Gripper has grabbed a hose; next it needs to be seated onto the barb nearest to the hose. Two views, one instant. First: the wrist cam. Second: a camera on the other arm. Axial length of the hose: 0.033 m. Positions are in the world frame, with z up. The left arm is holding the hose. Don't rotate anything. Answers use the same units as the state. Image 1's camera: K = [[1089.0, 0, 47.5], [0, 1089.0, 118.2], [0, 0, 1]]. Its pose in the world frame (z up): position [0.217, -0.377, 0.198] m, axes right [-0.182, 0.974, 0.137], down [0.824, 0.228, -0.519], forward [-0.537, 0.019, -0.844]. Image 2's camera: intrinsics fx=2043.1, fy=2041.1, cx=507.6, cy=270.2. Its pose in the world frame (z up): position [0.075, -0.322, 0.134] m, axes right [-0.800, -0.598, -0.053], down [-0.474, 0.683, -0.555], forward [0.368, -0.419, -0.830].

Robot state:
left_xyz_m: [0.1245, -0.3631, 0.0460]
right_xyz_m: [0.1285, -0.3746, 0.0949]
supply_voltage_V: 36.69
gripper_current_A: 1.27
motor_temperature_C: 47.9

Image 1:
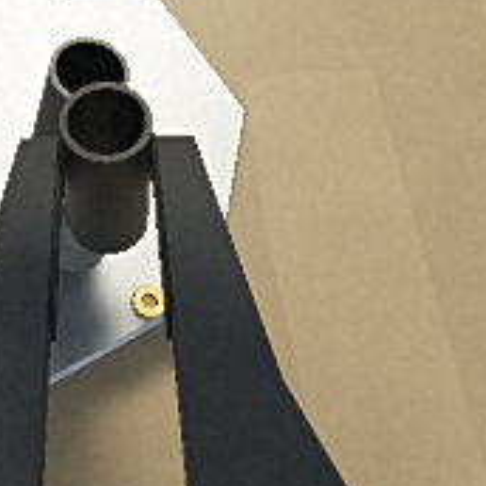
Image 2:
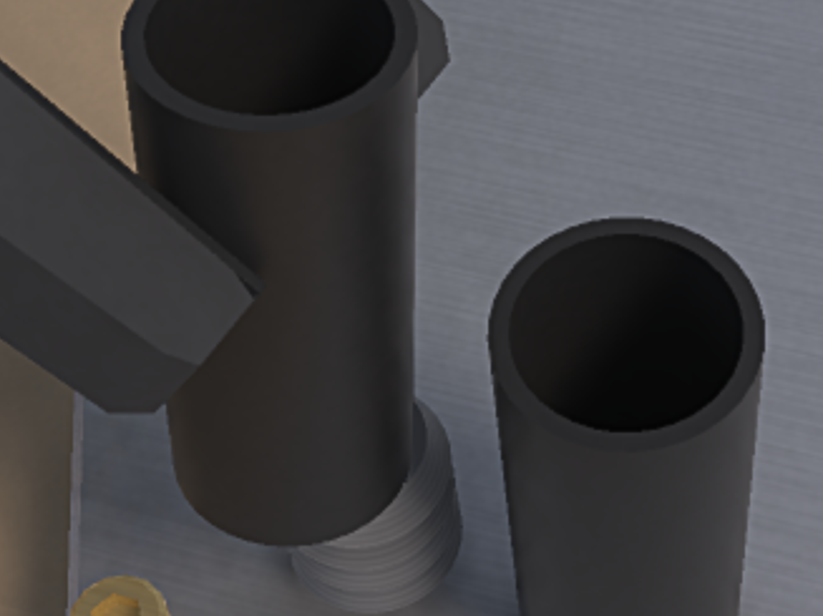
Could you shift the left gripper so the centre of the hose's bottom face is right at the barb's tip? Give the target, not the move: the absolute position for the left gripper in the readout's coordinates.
[0.1232, -0.3667, 0.0436]
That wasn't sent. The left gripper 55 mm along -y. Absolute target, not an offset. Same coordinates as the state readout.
[0.1245, -0.4181, 0.0460]
